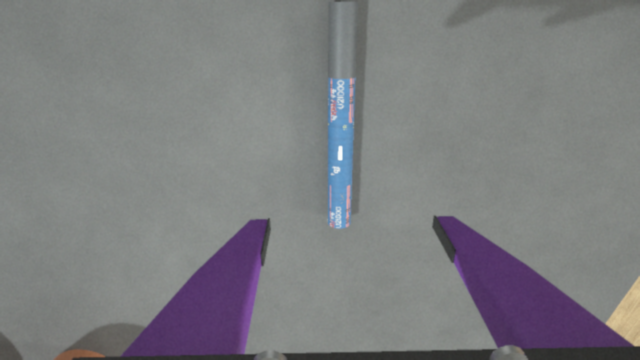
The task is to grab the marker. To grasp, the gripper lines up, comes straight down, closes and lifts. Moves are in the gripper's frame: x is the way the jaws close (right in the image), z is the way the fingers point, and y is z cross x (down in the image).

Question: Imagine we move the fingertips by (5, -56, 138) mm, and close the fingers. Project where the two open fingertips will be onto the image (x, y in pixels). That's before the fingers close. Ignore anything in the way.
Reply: (299, 10) and (382, 9)

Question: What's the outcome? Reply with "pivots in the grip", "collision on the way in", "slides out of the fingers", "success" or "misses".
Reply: success

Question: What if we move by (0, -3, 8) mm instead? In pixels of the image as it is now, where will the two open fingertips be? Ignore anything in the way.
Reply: (272, 200) and (426, 198)

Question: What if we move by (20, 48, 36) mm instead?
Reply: (333, 274) and (442, 272)

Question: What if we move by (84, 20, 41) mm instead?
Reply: (487, 210) and (600, 208)

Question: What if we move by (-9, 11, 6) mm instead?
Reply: (245, 245) and (395, 242)

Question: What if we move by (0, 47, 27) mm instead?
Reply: (284, 288) and (399, 286)

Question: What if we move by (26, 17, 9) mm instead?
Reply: (354, 251) and (496, 248)
